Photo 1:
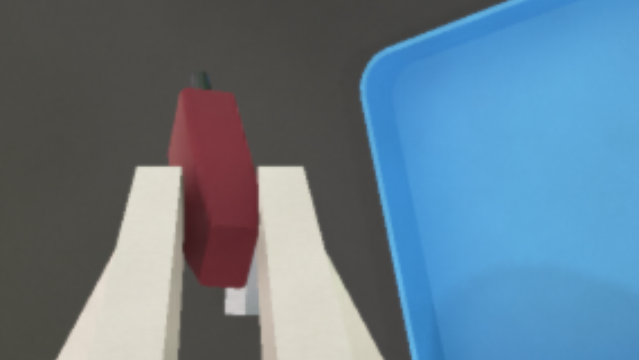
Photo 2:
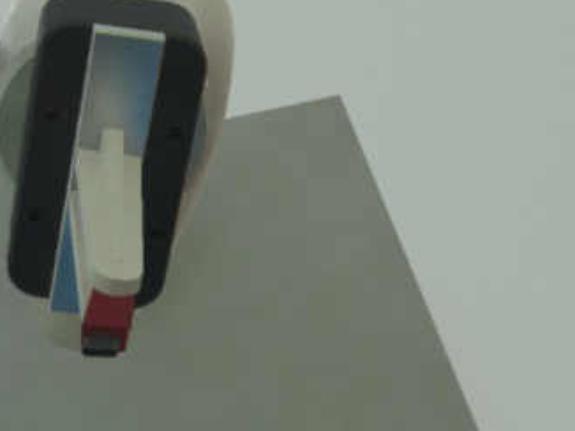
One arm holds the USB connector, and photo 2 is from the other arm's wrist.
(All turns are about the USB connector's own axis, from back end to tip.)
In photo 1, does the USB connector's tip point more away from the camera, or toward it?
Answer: away
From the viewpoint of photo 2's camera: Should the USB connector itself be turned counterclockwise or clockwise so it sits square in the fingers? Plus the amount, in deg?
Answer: clockwise, 11°
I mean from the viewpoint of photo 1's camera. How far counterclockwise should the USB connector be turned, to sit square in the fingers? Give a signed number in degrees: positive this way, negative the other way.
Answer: 11
